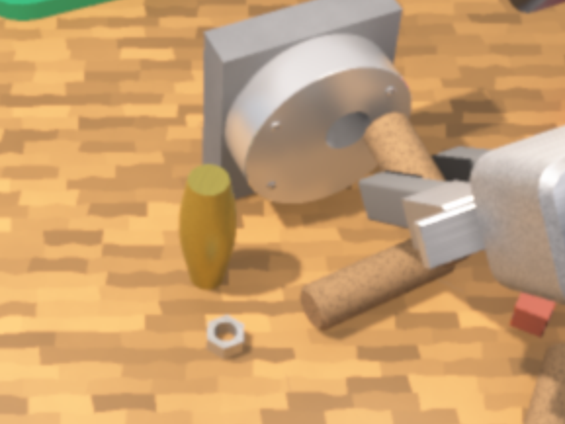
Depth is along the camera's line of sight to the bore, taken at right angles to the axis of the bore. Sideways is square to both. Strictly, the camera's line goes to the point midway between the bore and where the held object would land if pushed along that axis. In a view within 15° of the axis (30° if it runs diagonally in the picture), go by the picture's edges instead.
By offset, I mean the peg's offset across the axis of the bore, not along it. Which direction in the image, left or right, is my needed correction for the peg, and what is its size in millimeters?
Left, 14.3 mm

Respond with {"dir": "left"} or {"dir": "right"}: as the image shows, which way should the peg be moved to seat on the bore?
{"dir": "left"}

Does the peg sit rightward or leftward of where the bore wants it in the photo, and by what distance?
Rightward, 14.3 mm

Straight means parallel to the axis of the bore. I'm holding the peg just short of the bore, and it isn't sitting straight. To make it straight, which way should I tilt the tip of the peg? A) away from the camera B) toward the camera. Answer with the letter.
A

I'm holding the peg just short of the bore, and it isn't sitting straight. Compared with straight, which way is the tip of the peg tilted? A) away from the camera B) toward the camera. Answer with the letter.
B

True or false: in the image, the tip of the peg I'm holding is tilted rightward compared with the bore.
True

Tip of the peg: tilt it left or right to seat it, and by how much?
Left by 4°

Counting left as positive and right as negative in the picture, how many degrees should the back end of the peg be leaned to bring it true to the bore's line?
-4°
